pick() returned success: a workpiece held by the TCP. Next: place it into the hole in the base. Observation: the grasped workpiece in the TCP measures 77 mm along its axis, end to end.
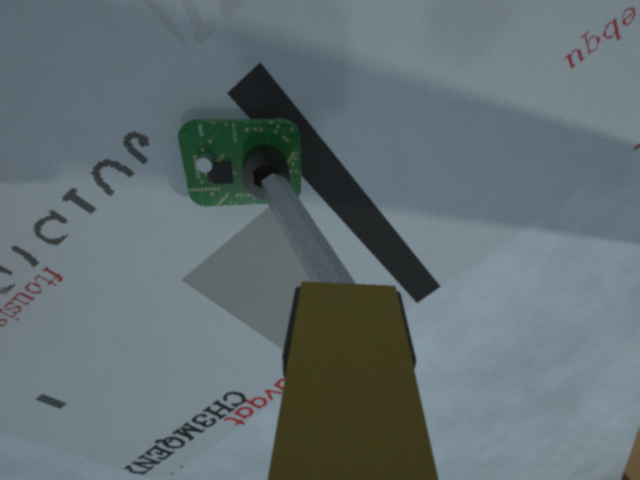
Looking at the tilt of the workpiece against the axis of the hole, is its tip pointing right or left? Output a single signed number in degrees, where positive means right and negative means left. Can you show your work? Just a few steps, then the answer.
Tip at [272, 184]
30 mm back along its center line: [304, 236]
If it were straight, that would be at [276, 222]
The difference has a component of 28.3 px right
At about 3.47 px/mm, that's 28.3 / 3.47 = 8.2 mm
Its tail end leans asin(8.2 / 30) = 16° that way, so its tip points left
Answer: -16

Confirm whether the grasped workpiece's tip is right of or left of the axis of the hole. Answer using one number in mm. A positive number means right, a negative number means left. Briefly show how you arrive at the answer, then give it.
Tip at [272, 184], hole at [266, 177]
Gap along the axis ≈ 9.0 mm
Pushed straight in, it lands at [272, 176]
Its miss has a component of 6.1 px right
Scale that way ≈ 2.69 px/mm
Offset = 6.1 / 2.69 = 2.3 mm
Answer: 2.3

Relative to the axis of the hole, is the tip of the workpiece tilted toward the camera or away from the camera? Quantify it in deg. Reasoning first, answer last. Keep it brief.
Tip at [272, 184]
30 mm back along its center line: [304, 236]
If it were straight, that would be at [276, 222]
The difference has a component of 18.4 px away from the camera
At about 3.04 px/mm, that's 18.4 / 3.04 = 6.1 mm
Its tail end leans asin(6.1 / 30) = 12° that way, so its tip points toward the camera
Answer: toward, 12°

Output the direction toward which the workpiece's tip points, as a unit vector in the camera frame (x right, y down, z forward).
[-0.44, -0.62, 0.65]

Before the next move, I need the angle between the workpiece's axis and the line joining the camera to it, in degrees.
36°

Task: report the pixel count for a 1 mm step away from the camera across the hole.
2.5

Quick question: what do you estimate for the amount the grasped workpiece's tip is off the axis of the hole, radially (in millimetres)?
2.3 mm
